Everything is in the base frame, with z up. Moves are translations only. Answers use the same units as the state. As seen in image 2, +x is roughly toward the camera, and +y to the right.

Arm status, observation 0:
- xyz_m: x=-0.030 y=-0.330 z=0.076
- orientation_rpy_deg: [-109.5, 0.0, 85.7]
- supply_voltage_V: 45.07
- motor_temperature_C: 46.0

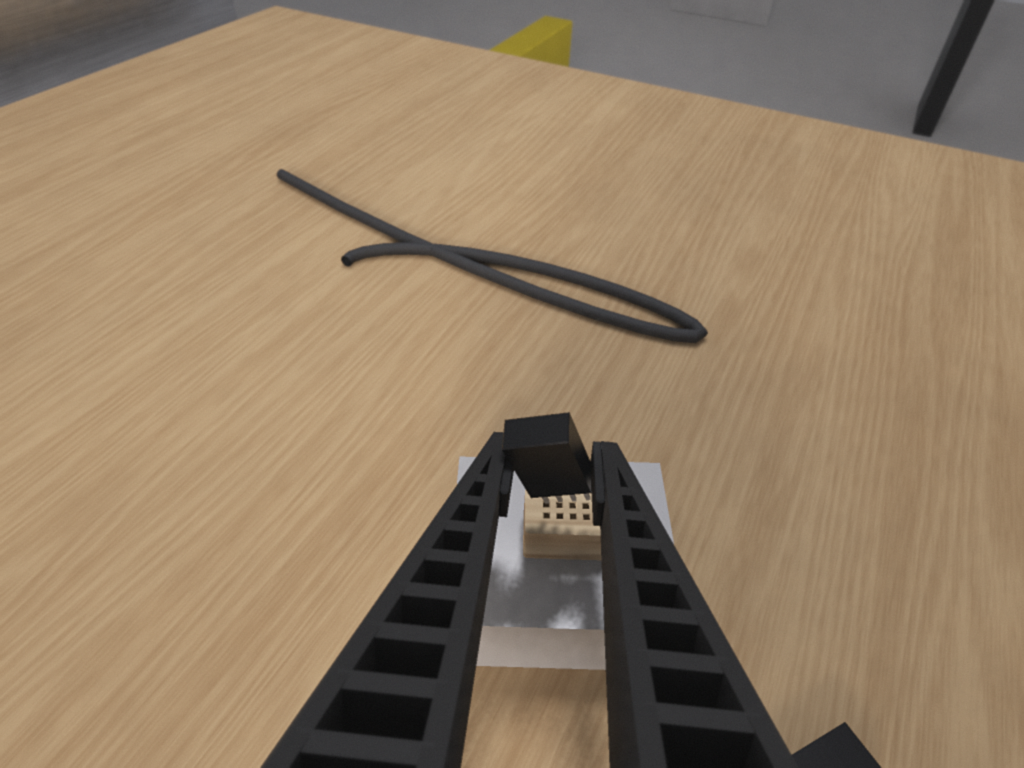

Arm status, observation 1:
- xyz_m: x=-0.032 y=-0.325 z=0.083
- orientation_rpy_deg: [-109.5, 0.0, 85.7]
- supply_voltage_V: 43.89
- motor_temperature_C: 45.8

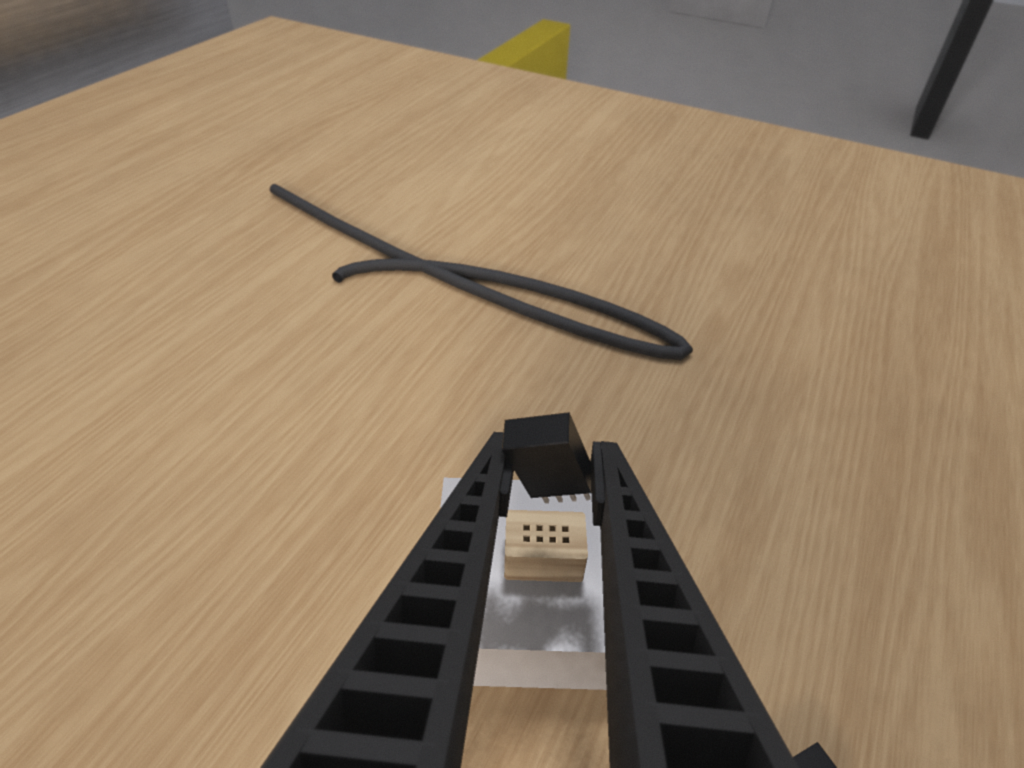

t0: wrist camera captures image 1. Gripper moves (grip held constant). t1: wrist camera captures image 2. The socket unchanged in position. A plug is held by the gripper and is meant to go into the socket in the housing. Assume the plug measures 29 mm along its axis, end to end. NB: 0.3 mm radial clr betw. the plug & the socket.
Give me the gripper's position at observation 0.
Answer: x=-0.030 y=-0.330 z=0.076
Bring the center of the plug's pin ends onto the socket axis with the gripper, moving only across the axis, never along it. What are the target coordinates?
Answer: x=-0.033 y=-0.329 z=0.083
